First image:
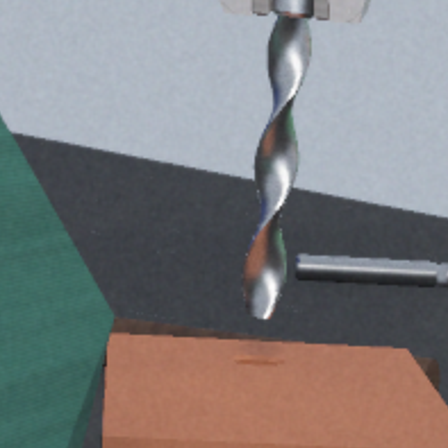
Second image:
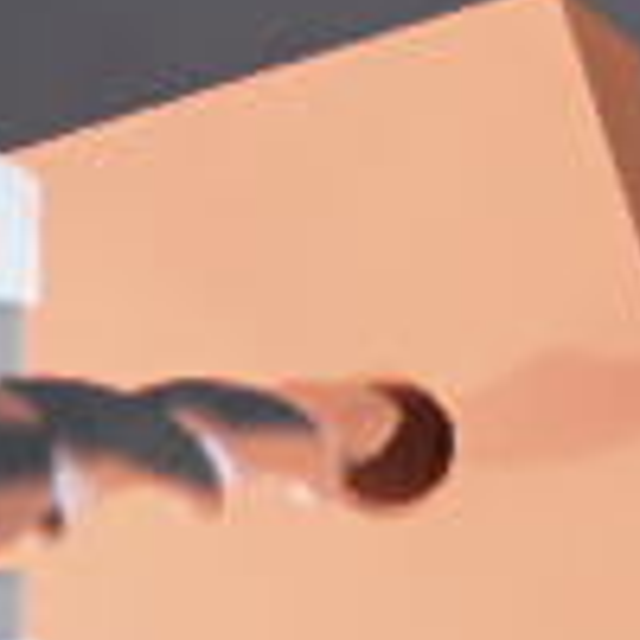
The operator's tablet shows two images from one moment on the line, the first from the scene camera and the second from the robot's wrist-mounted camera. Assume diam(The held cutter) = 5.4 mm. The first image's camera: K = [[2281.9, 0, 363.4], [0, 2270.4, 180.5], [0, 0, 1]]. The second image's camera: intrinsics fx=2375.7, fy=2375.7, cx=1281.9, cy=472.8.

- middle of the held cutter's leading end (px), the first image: (259, 315)
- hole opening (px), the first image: (256, 360)
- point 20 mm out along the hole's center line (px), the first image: (267, 197)
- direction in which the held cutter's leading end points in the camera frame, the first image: [-0.11, 0.99, 0.05]
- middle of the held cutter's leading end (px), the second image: (345, 440)
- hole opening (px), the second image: (387, 442)
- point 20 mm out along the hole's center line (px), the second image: (212, 436)
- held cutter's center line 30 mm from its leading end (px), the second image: (61, 460)
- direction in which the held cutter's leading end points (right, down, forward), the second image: [-0.09, -0.04, 1.00]
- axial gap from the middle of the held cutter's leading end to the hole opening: 5.5 mm
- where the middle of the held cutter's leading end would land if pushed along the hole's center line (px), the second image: (387, 442)
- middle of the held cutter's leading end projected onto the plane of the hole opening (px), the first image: (256, 360)

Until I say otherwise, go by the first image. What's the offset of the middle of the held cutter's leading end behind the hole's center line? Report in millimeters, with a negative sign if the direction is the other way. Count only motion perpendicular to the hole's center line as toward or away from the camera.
0.0

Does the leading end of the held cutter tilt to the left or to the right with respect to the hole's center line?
left

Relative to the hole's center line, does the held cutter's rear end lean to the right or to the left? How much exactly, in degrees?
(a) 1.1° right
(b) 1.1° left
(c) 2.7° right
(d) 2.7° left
c

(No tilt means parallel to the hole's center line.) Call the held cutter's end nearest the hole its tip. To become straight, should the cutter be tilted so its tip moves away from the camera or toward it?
It should be tilted so its tip moves away from the camera.

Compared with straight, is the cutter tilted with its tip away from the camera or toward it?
It's tilted with its tip toward the camera.
